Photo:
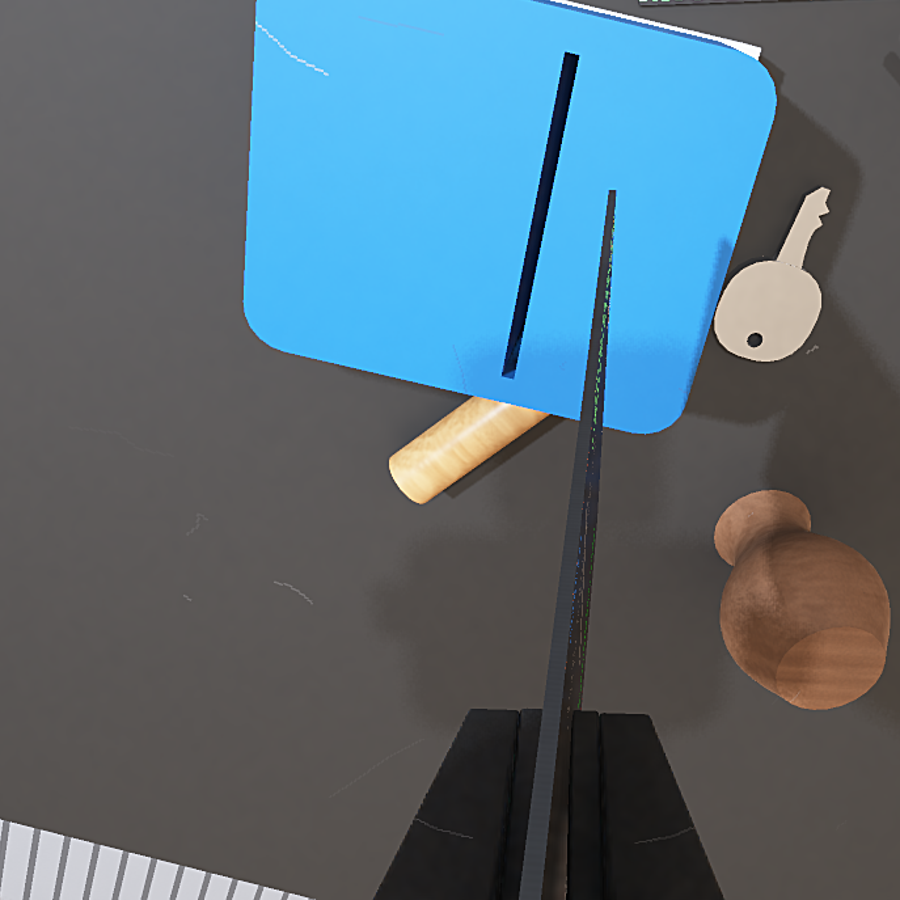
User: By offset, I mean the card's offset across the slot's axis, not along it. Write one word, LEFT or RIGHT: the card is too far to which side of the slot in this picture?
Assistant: RIGHT
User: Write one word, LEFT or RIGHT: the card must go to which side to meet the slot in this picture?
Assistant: LEFT
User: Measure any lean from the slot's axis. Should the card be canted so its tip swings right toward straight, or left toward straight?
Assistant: Right
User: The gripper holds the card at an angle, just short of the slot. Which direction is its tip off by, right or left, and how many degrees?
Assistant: Left, 3 degrees
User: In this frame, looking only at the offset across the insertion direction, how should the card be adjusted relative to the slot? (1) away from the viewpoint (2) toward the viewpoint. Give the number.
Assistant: 2
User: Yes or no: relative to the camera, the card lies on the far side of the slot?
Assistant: Yes
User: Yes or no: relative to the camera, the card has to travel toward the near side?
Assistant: Yes
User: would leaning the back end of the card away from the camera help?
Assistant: no
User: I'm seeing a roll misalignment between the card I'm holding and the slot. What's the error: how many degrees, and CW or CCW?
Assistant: 10° CCW
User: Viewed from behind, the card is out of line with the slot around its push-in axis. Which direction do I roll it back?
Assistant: Clockwise
